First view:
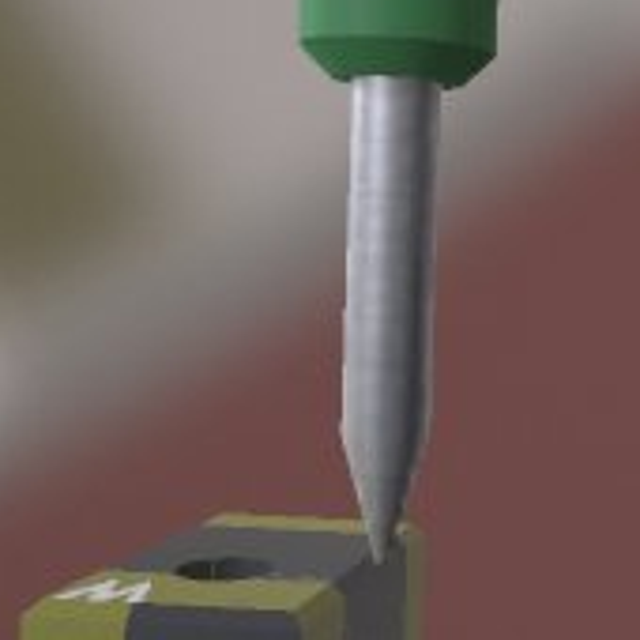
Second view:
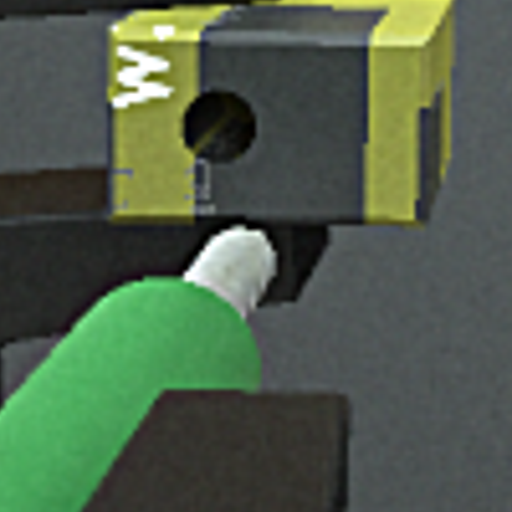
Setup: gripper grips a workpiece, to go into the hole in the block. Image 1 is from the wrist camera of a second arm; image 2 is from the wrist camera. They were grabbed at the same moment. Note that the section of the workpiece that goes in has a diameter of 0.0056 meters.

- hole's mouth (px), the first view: (225, 569)
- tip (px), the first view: (381, 561)
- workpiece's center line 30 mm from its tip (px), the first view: (397, 99)
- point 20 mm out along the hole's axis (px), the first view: (236, 250)
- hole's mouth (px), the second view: (218, 127)
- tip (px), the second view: (258, 235)
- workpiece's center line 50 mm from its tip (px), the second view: (89, 479)
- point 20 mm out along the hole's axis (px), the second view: (161, 185)
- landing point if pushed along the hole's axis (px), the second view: (259, 234)
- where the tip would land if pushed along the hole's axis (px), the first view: (381, 563)
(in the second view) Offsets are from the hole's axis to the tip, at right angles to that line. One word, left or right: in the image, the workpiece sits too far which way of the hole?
right
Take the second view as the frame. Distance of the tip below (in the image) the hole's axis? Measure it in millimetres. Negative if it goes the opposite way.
9.0
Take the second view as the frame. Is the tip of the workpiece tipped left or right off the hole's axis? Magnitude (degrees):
0°
